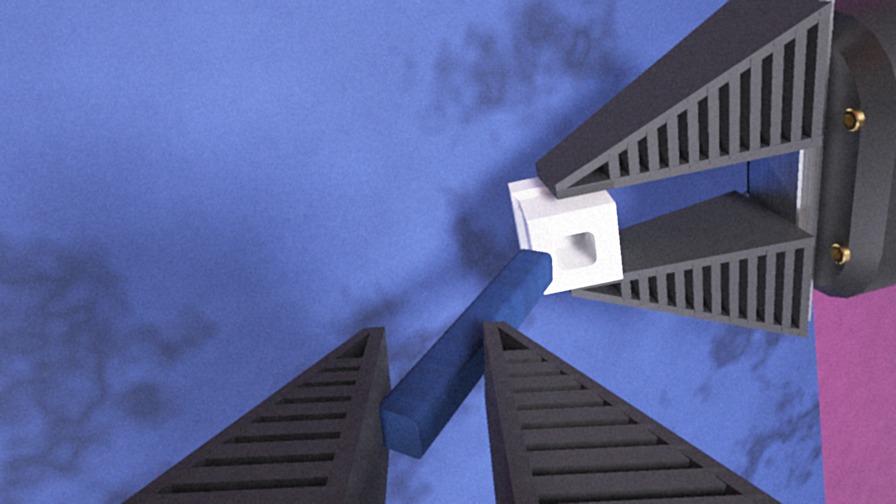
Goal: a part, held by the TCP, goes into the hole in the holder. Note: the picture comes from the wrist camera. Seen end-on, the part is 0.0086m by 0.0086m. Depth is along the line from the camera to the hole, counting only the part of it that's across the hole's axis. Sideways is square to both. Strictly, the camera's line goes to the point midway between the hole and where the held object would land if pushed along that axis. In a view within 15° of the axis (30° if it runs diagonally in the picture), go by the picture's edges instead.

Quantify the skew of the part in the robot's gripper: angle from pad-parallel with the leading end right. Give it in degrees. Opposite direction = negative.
30.5

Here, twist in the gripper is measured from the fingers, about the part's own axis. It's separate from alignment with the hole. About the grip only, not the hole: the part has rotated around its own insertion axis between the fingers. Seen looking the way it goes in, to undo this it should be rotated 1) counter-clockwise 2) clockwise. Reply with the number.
2

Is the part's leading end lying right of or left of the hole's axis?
left

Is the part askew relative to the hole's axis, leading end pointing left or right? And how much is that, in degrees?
right, 28.9°

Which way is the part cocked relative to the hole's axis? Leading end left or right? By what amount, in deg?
right, 28.9°
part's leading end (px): [535, 266]
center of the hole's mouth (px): [576, 251]
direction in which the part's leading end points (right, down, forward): [0.49, -0.43, 0.76]
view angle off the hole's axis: 30.3°
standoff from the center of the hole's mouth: 2.5 mm
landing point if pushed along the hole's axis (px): [534, 261]
